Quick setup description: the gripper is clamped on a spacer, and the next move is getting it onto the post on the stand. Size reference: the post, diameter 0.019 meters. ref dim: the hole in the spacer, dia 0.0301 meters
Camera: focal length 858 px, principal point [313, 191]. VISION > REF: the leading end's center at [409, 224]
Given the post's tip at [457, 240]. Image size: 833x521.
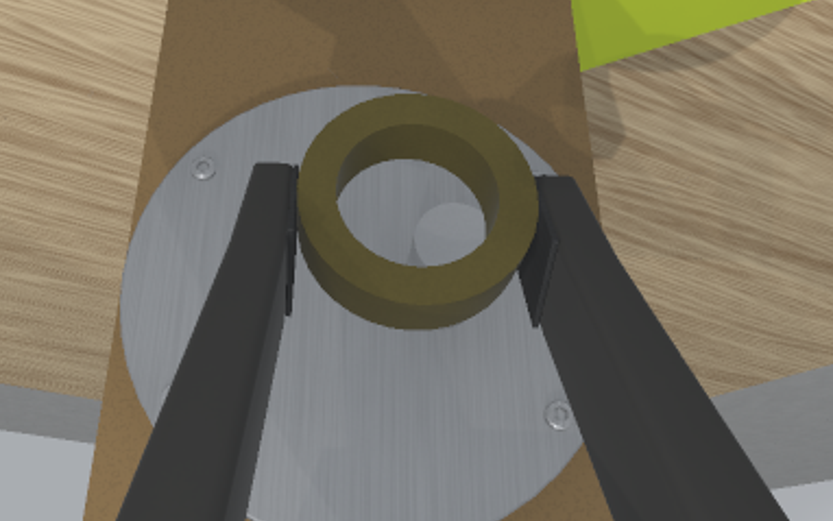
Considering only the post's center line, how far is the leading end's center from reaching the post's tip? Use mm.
20.2 mm

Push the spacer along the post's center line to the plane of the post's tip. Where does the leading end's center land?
[398, 266]

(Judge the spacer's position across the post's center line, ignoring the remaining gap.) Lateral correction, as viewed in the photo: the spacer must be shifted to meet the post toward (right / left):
Right

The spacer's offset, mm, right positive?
-10.5 mm

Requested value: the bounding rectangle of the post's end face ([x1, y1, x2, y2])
[414, 203, 500, 280]

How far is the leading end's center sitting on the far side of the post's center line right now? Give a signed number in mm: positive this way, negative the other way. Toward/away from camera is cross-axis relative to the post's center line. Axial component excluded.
-10.4

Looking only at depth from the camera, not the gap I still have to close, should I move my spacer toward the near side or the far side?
Toward the far side.

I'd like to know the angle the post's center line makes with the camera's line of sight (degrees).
28°

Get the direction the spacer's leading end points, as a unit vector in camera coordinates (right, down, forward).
[-0.02, 0.49, 0.87]

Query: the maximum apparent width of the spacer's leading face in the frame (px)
226 px

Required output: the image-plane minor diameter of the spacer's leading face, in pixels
198 px

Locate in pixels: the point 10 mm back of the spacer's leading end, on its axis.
[415, 199]

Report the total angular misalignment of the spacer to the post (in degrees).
0°
